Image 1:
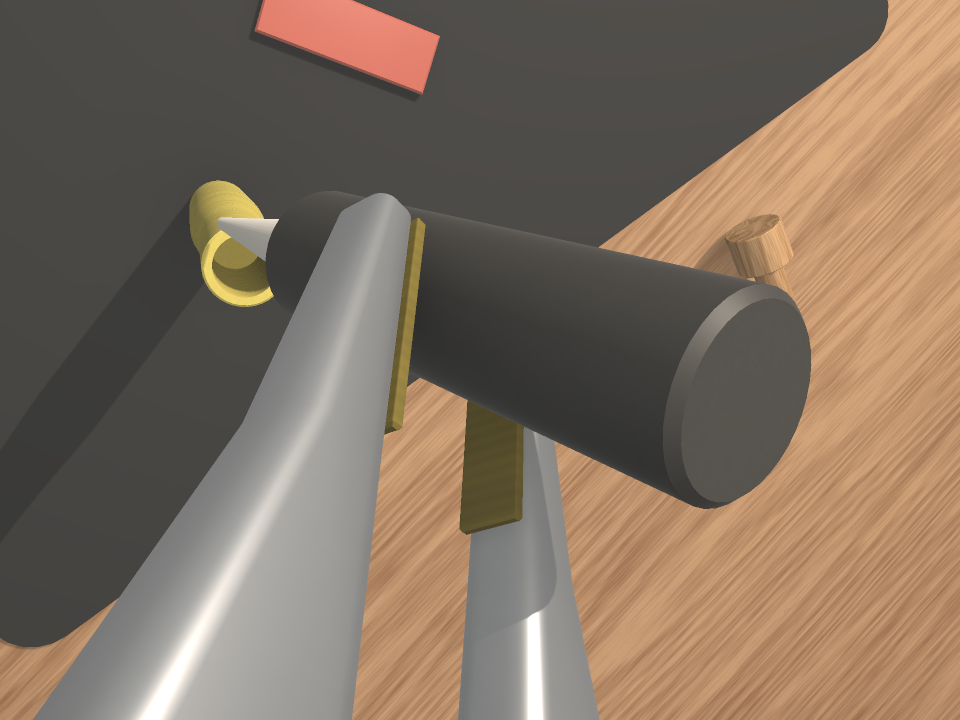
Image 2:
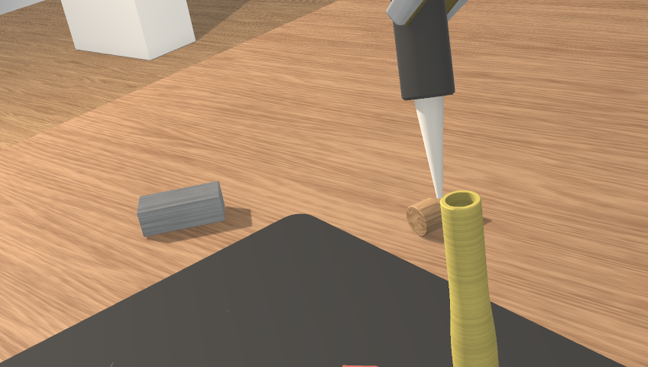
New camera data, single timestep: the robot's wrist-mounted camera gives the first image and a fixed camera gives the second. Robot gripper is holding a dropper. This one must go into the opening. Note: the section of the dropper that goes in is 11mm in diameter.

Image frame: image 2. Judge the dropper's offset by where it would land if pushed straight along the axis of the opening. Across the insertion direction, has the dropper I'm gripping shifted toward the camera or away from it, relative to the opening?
It has shifted toward the camera.
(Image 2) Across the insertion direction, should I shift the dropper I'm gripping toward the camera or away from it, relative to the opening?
I should shift it away from the camera.
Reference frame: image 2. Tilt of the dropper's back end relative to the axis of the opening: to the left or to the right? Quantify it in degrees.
Left, 1°
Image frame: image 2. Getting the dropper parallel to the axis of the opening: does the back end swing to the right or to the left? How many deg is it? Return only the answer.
Right, 1°
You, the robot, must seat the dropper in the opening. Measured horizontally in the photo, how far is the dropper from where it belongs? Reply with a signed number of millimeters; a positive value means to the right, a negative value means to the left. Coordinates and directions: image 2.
-8 mm
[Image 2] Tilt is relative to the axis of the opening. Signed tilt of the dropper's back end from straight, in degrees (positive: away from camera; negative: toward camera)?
+20°
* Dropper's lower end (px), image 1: (222, 223)
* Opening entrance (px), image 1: (244, 266)
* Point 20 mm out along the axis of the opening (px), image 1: (252, 283)
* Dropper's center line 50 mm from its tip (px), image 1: (369, 273)
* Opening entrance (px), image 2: (460, 199)
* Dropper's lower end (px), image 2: (439, 198)
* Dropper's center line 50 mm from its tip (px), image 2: (424, 64)
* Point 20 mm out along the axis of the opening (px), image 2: (456, 152)
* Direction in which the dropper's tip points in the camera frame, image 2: [0.13, 0.99, 0.10]
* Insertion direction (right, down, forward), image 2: [0.16, 0.88, 0.44]
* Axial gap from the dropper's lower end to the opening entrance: 4 mm
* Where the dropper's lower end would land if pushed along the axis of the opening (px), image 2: (440, 207)
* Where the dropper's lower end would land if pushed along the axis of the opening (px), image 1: (221, 221)
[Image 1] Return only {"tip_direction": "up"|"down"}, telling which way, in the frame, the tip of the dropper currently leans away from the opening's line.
{"tip_direction": "up"}
